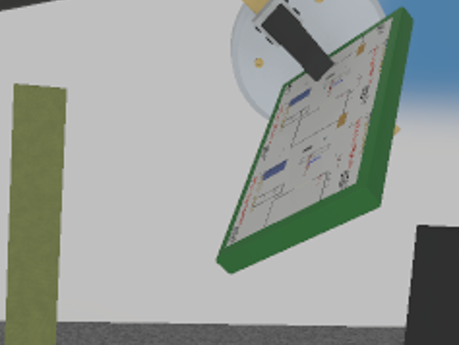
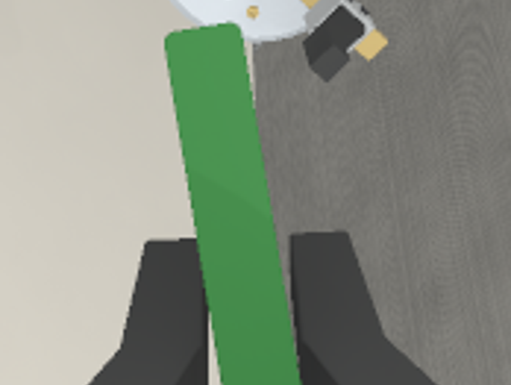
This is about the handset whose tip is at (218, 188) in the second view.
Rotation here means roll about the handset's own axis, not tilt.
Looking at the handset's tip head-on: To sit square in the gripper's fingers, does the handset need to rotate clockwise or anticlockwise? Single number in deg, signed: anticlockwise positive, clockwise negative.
6
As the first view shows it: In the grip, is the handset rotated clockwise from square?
yes
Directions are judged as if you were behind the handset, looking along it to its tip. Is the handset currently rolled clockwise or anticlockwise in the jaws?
anticlockwise
